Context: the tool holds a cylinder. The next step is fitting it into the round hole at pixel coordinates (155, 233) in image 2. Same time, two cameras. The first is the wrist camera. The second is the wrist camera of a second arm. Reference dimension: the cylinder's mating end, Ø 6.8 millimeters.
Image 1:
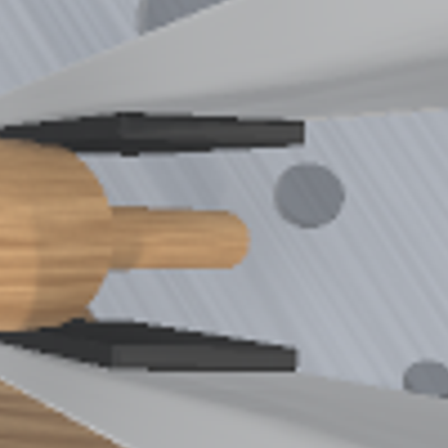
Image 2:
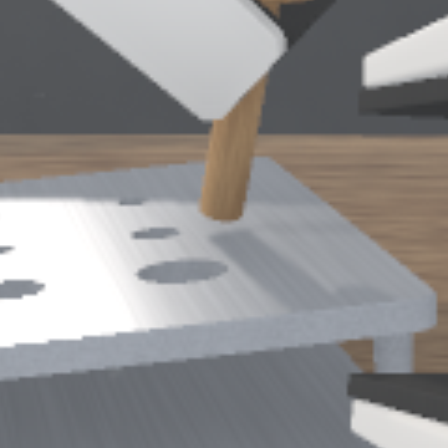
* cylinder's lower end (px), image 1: (221, 240)
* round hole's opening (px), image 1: (308, 195)
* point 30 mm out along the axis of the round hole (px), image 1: (257, 239)
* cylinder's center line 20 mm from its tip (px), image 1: (127, 238)
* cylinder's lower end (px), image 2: (221, 210)
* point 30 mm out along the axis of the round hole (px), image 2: (140, 36)
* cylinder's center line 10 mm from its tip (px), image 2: (231, 151)
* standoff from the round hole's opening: 2.5 mm
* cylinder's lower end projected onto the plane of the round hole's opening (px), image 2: (222, 226)
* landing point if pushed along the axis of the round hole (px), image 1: (226, 236)

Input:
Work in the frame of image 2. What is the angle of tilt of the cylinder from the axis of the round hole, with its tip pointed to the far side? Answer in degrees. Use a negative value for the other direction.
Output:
15

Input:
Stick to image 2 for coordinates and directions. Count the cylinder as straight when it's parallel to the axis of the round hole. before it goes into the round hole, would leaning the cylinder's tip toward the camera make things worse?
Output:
no

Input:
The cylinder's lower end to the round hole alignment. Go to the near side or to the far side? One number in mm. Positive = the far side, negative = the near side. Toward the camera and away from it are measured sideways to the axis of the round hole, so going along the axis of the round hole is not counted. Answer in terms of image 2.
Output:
-1.3

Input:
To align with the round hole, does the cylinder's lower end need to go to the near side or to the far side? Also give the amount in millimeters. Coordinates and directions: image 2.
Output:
near side, 1.3 mm

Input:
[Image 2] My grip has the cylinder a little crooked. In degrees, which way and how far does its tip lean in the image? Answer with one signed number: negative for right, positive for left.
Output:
12°

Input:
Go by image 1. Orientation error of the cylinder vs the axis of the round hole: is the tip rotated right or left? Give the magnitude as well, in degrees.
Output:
right, 17°

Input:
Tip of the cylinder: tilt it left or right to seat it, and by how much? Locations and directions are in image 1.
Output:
Left by 17°
